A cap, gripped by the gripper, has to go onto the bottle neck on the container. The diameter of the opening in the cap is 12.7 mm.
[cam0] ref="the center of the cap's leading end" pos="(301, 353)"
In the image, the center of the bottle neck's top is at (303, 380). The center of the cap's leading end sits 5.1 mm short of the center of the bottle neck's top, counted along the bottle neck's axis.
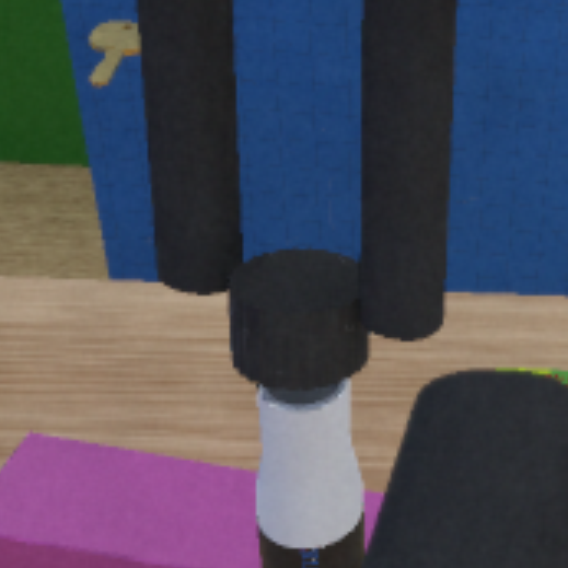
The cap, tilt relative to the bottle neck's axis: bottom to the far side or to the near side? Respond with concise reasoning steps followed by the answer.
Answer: If it were straight, the cap would be seen about 48° from end-on
It's seen about 58° from end-on
Its upper end leans 58 - 48 = 10° to the far side, so its bottom points to the near side
Final answer: Near side
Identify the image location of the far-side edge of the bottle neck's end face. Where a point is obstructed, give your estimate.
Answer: (301, 351)
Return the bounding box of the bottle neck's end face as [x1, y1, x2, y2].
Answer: [256, 350, 348, 410]
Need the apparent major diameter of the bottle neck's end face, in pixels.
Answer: 92 px
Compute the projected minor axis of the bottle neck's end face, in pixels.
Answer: 59 px
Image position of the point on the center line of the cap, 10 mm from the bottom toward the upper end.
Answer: (300, 291)
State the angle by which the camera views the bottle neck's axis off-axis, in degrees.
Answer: 47°
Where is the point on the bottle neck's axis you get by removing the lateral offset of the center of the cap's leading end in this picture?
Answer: (301, 352)
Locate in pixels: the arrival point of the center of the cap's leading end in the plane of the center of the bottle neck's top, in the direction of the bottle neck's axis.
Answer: (303, 381)
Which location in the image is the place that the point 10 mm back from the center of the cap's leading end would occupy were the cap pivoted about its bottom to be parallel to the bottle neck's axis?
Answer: (298, 298)
